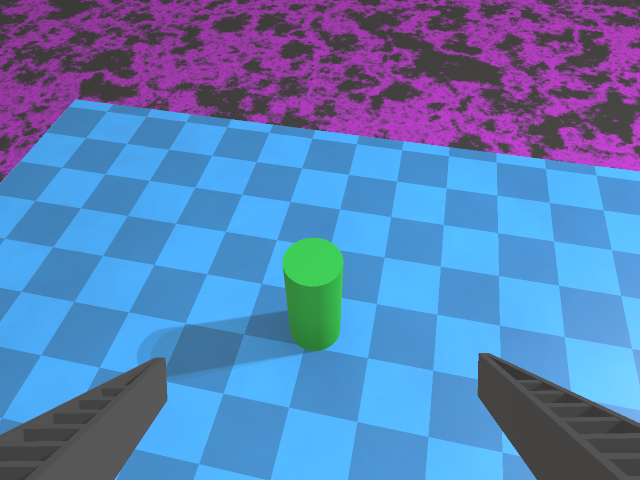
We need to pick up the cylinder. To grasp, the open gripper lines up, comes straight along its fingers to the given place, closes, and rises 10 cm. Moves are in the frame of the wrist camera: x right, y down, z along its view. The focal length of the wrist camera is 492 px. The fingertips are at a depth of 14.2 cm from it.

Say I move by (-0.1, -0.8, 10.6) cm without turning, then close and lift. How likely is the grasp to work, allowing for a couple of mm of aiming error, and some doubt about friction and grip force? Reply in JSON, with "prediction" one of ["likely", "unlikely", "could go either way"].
{"prediction": "could go either way"}

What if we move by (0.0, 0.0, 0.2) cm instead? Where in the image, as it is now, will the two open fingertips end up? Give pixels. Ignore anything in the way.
(168, 377) and (475, 372)

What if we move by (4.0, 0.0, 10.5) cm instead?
(312, 319) and (491, 317)

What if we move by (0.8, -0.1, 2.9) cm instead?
(215, 351) and (474, 348)

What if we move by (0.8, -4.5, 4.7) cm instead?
(225, 228) and (459, 225)
